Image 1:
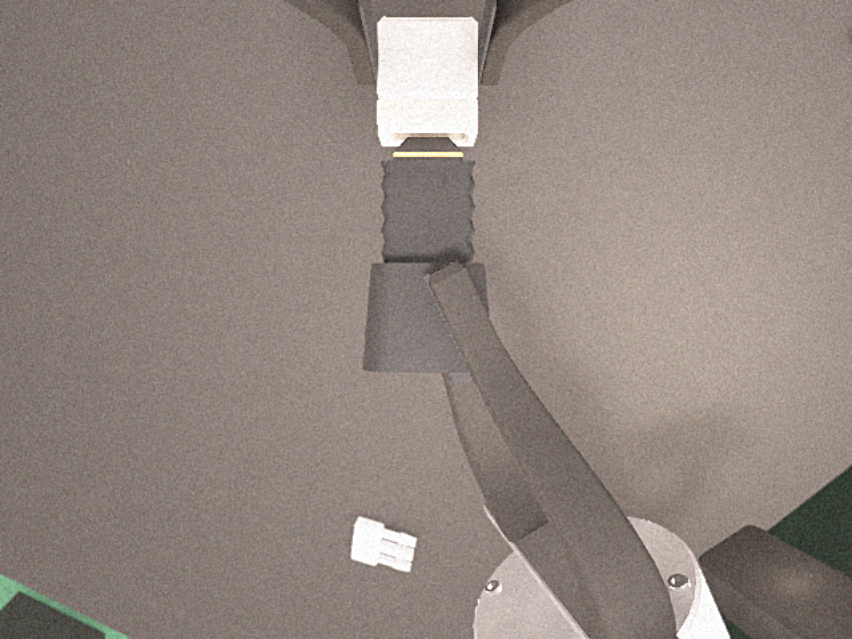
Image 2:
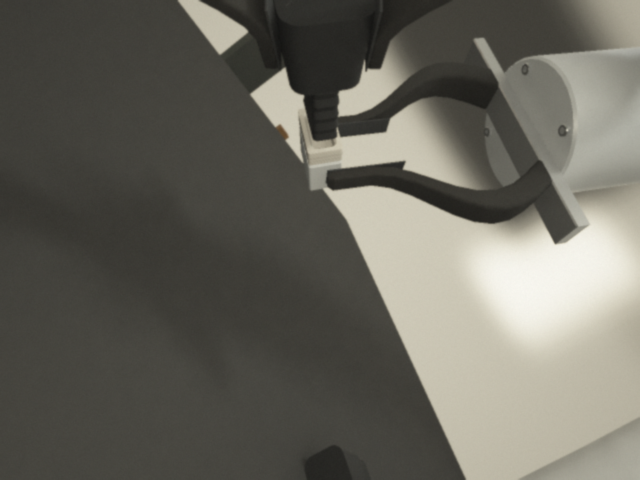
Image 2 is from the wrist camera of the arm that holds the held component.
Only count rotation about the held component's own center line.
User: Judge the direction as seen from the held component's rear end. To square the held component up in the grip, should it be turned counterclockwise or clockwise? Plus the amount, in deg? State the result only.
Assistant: clockwise, 12°

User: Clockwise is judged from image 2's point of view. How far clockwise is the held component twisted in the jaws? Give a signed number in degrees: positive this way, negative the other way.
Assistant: -12

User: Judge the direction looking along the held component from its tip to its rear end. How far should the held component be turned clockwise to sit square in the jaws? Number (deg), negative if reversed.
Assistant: -12

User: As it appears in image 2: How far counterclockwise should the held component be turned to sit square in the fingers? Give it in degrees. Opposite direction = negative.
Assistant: -12
